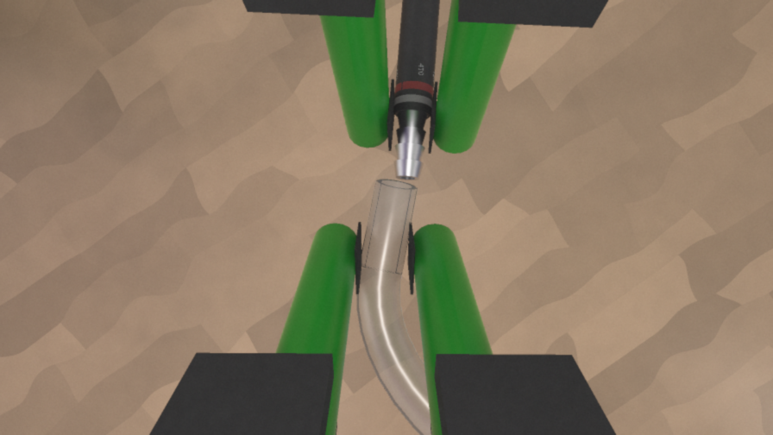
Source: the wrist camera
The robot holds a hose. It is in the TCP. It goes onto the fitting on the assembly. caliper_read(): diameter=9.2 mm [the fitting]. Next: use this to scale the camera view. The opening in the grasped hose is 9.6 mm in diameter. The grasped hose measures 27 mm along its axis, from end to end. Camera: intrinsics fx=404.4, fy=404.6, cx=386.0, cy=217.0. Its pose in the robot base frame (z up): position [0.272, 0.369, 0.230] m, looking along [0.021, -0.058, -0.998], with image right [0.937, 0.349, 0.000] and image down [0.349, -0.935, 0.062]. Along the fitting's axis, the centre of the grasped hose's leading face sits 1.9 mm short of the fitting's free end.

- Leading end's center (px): (396, 184)
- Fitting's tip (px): (407, 178)
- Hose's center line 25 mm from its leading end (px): (381, 264)
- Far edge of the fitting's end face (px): (407, 180)
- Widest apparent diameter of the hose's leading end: 43 px
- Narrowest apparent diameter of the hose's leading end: 8 px
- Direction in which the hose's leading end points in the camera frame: [0.19, -0.98, 0.10]
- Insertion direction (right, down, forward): [0.08, -0.99, 0.10]
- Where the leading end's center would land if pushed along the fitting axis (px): (397, 178)
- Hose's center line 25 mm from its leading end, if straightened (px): (390, 266)
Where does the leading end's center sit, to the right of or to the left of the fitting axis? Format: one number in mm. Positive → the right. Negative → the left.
-3.2
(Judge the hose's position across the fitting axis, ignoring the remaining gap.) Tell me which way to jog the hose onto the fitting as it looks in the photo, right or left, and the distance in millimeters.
Right, 3.2 millimeters
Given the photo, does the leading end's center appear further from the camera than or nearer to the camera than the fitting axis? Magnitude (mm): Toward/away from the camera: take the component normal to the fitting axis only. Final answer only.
Further, 1.5 mm
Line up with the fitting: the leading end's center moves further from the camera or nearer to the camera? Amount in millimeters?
Nearer, 1.5 mm
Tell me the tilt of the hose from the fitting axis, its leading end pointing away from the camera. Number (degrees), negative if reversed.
0
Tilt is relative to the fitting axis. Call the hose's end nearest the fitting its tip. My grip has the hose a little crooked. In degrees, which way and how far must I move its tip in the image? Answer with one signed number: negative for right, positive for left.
6°
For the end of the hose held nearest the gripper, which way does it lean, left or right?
left
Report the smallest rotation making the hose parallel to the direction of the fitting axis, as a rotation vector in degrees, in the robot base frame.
[0, 1, 6]
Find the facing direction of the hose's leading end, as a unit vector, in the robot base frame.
[-0.16, 0.97, -0.16]
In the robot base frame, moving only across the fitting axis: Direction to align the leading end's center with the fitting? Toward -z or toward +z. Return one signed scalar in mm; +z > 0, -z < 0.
1.6
